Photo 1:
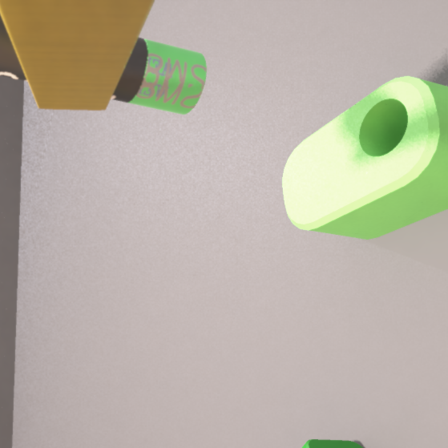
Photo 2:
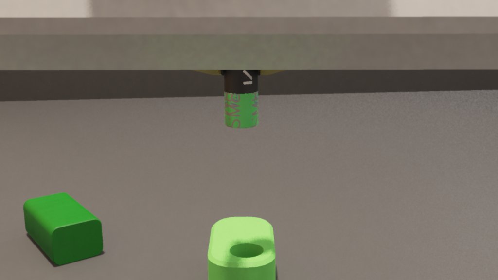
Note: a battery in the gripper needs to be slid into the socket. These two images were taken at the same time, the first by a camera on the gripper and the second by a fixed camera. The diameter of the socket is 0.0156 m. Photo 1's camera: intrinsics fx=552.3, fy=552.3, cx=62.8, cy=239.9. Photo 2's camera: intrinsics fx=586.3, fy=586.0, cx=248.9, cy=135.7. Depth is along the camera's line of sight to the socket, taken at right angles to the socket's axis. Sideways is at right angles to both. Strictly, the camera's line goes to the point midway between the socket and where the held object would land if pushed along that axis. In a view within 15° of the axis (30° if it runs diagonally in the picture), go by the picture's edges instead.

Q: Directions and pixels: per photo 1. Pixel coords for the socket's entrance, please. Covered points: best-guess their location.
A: (382,127)
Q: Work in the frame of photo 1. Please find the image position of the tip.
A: (191,84)
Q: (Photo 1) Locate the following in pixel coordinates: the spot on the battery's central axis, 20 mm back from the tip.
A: (112,65)
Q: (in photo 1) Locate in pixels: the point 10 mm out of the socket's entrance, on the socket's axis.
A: (352,120)
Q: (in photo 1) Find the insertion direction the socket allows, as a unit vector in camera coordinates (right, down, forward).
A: [0.95, 0.13, 0.28]
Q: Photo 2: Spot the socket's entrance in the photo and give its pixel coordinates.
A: (246,250)
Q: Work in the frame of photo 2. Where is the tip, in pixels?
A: (241,124)
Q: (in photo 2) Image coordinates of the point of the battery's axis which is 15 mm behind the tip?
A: (241,90)
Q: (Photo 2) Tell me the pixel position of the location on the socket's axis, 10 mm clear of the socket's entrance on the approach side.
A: (246,229)
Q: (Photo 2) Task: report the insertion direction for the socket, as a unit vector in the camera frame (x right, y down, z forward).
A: [0.01, 0.97, 0.24]
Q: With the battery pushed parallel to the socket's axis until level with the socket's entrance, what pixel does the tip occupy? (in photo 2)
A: (242,252)
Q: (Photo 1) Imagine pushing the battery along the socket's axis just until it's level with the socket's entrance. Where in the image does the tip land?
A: (389,130)
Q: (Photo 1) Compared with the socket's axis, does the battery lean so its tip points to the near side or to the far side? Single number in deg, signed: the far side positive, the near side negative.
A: 0
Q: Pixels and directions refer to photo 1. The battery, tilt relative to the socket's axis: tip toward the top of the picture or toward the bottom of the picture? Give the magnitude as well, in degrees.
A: 0°
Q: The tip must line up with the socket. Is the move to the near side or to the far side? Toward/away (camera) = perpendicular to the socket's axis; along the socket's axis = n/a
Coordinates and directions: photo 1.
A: Far side
